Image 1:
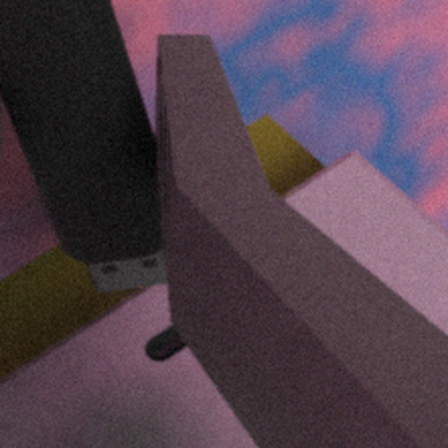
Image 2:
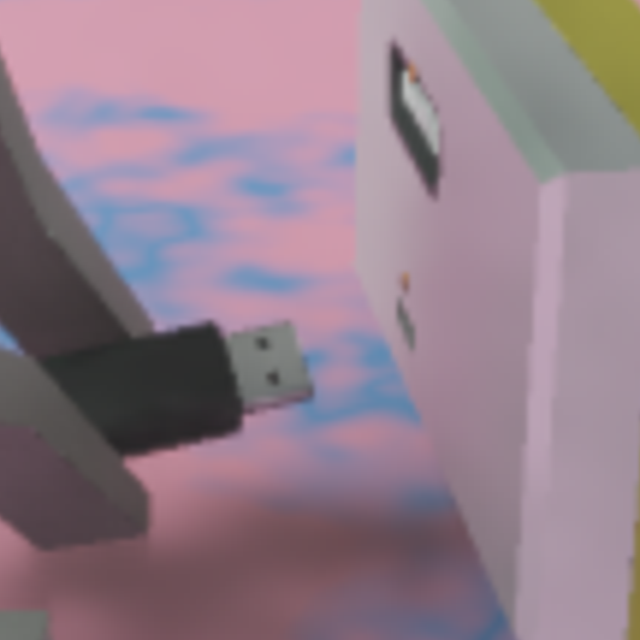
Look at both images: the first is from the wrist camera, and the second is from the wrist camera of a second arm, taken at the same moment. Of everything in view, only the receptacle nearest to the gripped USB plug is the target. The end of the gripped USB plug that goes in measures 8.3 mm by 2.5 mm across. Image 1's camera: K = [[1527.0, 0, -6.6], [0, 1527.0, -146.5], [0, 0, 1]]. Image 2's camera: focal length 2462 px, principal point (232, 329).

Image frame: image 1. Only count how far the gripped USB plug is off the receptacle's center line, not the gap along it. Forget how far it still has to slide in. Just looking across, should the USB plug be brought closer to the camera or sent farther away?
farther away
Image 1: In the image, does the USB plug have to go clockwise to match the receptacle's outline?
No.
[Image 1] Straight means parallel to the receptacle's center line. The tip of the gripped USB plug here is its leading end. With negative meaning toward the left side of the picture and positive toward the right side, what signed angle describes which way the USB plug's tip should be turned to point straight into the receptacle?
-9°
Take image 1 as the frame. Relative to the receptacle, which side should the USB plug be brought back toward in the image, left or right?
Right
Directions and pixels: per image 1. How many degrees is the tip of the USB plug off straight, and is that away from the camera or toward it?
4°, toward the camera
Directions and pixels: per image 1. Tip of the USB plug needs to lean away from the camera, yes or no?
Yes
